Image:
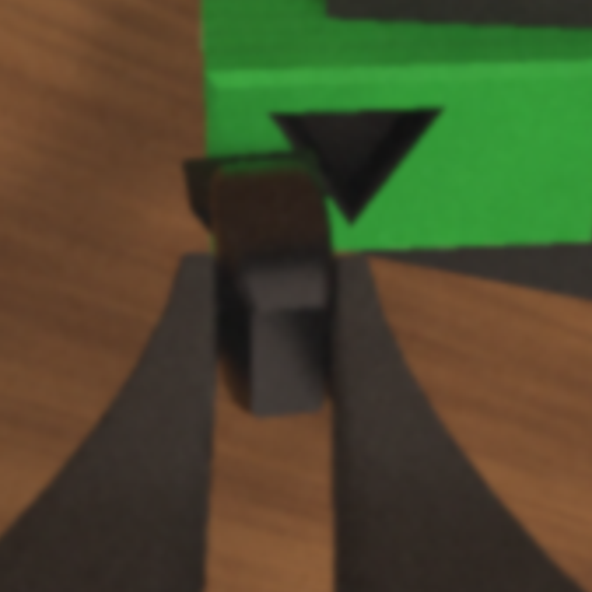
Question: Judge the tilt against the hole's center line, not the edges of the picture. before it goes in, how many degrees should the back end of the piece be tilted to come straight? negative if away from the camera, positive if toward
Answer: -2.1°

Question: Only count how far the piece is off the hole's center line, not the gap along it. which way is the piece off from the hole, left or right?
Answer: left

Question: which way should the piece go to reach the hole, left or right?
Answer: right

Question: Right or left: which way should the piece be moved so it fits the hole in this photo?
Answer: right

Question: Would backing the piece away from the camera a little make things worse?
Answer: No

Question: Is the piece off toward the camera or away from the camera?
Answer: toward the camera

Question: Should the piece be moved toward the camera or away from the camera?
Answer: away from the camera

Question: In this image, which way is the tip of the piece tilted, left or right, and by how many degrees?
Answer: Left, 5.2 degrees
